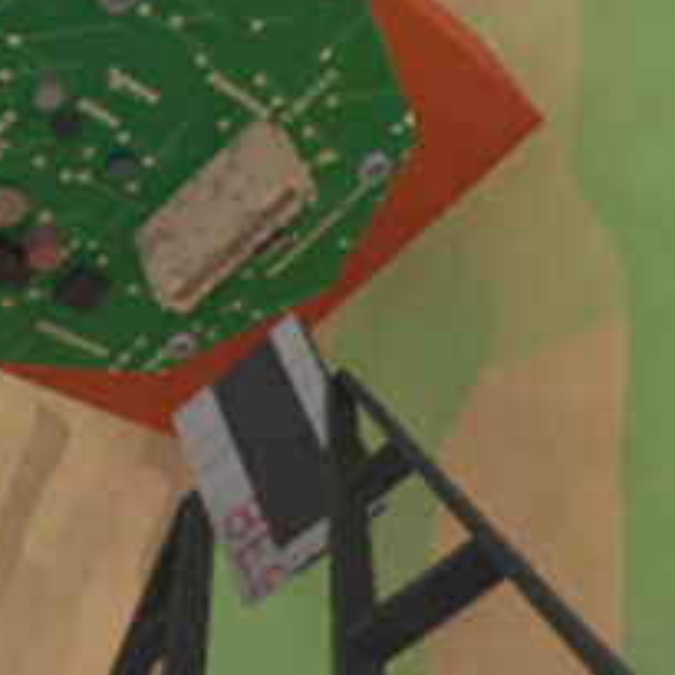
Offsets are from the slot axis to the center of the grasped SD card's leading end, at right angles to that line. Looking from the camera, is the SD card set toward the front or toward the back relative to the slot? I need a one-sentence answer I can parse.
It is set toward the back.
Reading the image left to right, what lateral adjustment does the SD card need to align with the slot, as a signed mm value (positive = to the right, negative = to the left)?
+7 mm
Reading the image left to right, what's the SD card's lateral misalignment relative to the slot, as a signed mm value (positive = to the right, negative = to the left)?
-7 mm
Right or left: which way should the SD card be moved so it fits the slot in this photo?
right
